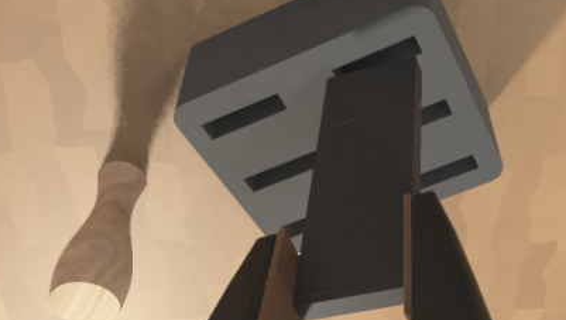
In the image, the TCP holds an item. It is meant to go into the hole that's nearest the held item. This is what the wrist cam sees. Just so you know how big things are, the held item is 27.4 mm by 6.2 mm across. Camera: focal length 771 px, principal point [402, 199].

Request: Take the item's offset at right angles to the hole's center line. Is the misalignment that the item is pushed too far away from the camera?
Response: No
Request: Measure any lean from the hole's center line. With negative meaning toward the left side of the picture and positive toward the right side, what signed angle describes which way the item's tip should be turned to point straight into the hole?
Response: -5.9°
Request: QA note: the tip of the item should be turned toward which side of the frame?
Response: Left
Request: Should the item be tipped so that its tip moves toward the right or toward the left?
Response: Its tip should move toward the left.
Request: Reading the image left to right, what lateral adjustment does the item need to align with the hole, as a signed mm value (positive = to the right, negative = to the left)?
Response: +1 mm
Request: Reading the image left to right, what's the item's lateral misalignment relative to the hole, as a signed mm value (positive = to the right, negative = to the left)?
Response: -1 mm
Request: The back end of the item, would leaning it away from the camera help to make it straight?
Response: No
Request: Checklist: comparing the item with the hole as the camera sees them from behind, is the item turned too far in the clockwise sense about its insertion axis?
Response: Yes
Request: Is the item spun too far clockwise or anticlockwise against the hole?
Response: clockwise
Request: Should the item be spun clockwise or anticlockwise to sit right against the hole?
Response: anticlockwise
